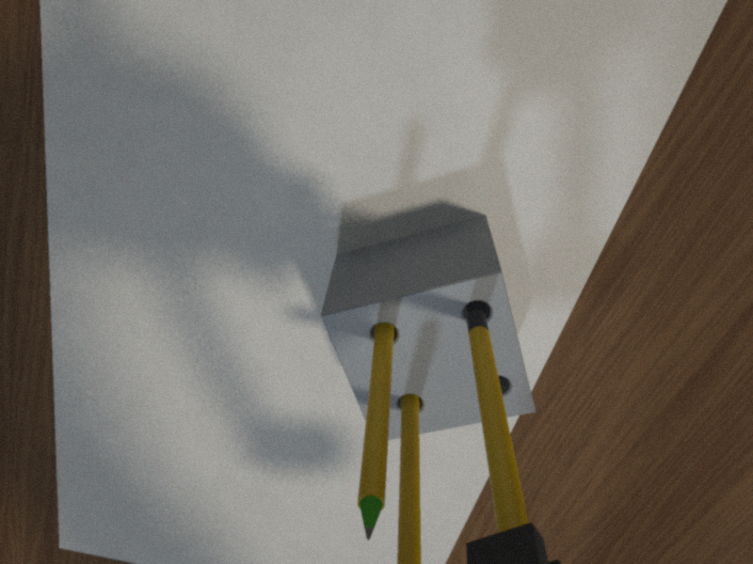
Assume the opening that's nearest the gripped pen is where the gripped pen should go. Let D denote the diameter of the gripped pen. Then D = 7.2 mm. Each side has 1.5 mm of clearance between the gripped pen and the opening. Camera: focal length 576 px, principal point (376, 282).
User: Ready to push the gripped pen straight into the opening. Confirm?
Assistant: Yes. It's lined up and straight, so slide it straight in.
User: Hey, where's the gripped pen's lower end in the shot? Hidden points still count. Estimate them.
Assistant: (475, 316)
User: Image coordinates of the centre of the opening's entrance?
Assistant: (477, 313)
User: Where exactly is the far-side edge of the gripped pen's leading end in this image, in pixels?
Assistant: (476, 322)
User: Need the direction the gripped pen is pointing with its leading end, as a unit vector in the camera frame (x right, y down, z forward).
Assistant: [0.06, -0.49, 0.87]
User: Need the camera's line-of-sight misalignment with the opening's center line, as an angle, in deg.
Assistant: 33°
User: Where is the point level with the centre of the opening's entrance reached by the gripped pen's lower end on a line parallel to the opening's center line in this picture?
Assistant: (475, 313)
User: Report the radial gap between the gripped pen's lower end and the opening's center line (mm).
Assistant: 0.7 mm
